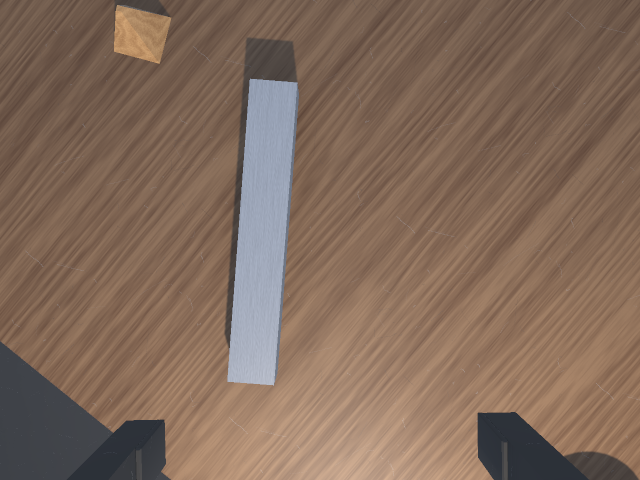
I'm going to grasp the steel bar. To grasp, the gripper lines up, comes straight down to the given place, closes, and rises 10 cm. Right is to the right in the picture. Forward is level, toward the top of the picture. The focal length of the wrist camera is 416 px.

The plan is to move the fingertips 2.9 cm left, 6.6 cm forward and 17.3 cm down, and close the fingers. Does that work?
Yes

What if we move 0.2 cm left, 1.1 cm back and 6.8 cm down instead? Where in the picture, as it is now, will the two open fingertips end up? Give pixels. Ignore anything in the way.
(214, 393) and (420, 389)

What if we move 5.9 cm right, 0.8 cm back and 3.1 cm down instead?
(342, 421) and (594, 416)

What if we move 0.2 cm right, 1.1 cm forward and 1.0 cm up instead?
(158, 422) and (496, 414)
